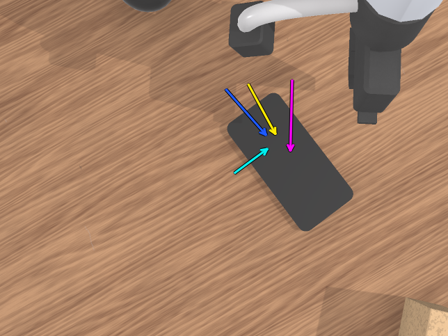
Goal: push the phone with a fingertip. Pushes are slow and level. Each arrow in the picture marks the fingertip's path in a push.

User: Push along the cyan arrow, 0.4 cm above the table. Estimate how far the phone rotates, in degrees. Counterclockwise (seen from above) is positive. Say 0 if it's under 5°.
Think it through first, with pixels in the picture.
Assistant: The push goes from (234, 172) to (267, 149).
In the picture, it goes mostly right.
The center of mass is at (289, 161).
The push's line passes above the center of mass.
Pushing right, above the center of mass, turns it clockwise.
Answer: -19
